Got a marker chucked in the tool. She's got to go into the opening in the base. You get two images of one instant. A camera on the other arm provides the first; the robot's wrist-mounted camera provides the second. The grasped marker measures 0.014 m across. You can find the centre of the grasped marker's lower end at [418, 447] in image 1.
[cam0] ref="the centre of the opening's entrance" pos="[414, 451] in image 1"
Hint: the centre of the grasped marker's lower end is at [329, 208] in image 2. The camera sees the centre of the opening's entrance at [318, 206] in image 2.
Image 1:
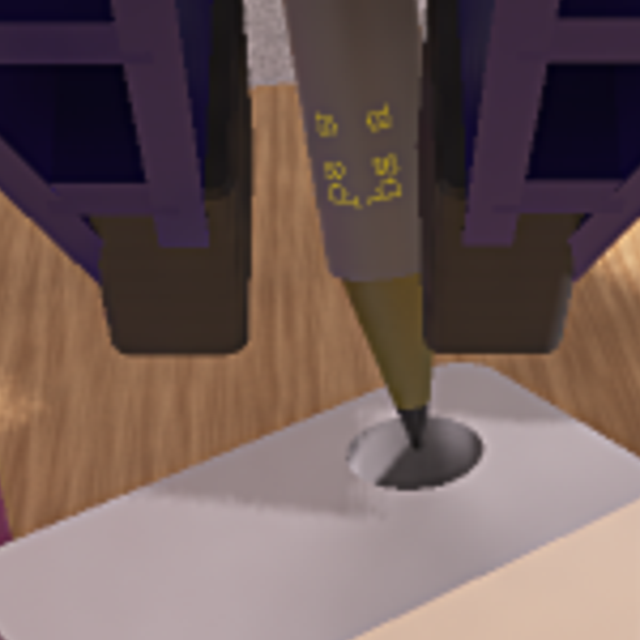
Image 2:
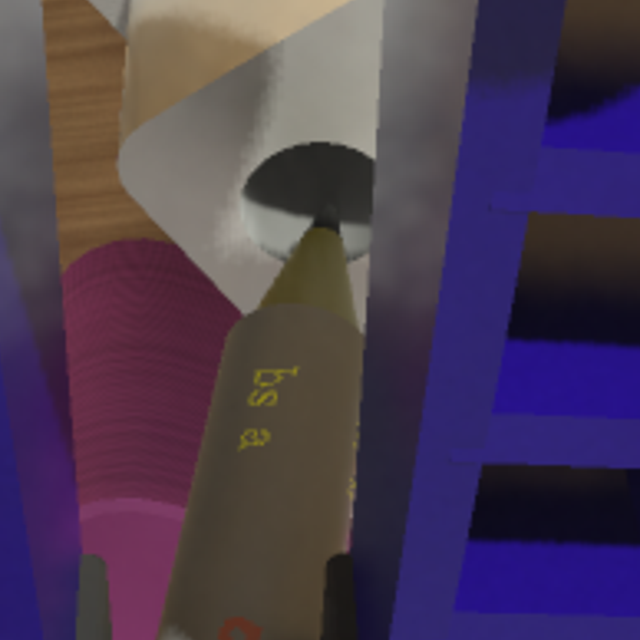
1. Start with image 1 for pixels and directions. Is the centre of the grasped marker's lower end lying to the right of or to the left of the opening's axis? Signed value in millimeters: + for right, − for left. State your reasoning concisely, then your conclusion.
Leading end at [418, 447], opening at [414, 451]
Gap along the axis ≈ 1.2 mm
Pushed straight in, it lands at [419, 455]
Its miss has a component of 4.2 px right
Scale that way ≈ 8.62 px/mm
Offset = 4.2 / 8.62 = 0.5 mm
Final answer: 0.5
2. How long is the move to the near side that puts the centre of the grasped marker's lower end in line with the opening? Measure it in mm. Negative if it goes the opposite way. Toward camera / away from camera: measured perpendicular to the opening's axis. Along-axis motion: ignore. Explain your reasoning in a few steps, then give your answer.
Image 1: leading end at [418, 447], opening at [414, 451]
Image 2: leading end at [329, 208], opening at [318, 206]
Let g be the gap along the axis, d the offset away from image 1's camera, and s the offset to the right in image 1
s ≈ 0.5 mm
In image 1 it looks 0.4 mm out along the axis: 0.84 g + 0.54 d = 0.4
In image 2 it looks 1.0 mm across the axis (right is positive): -1.0 d + 0.06 s = 1.0
Solving: g = 1.1 mm, d = -1.0 mm
Final answer: -1.0
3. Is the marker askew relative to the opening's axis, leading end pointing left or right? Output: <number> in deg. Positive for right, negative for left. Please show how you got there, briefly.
Leading end at [418, 447]
30 mm back along its center line: [380, 197]
If it were straight, that would be at [401, 210]
The difference has a component of 21.0 px left
At about 9.29 px/mm, that's 21.0 / 9.29 = 2.3 mm
Its rear end leans asin(2.3 / 30) = 4° that way, so its leading end points right
Final answer: 4
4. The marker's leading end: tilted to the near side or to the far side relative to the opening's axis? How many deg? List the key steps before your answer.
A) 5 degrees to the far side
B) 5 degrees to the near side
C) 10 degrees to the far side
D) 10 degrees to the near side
Leading end at [418, 447]
30 mm back along its center line: [380, 197]
If it were straight, that would be at [401, 210]
The difference has a component of 19.8 px to the far side
At about 3.9 px/mm, that's 19.8 / 3.9 = 5.1 mm
Its rear end leans asin(5.1 / 30) = 10° that way, so its leading end points to the near side
Final answer: D
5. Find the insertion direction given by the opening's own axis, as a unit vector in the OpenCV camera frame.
[0.09, 0.85, 0.53]
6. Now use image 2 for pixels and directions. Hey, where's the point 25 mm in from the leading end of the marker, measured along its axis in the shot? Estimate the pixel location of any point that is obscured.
[296, 375]
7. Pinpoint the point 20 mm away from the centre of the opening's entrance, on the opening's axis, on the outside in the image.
[328, 324]
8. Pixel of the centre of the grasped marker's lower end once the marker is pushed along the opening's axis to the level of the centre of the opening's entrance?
[328, 202]
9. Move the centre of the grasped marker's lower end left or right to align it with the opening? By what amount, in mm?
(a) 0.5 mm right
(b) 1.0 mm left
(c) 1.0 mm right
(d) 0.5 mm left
b
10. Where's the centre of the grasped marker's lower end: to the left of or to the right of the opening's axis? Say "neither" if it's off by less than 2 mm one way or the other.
neither
